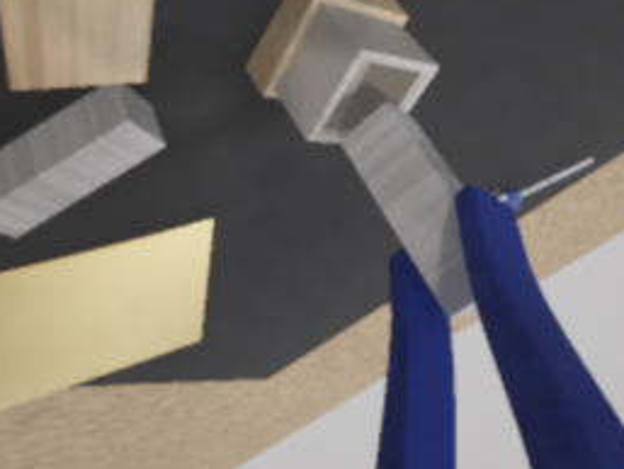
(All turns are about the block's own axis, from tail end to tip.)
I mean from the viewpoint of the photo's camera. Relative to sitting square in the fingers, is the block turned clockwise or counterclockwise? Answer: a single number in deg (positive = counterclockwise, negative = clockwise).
-19

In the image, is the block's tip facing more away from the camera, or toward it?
away

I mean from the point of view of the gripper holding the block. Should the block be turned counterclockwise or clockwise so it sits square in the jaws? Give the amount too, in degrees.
counterclockwise, 19°
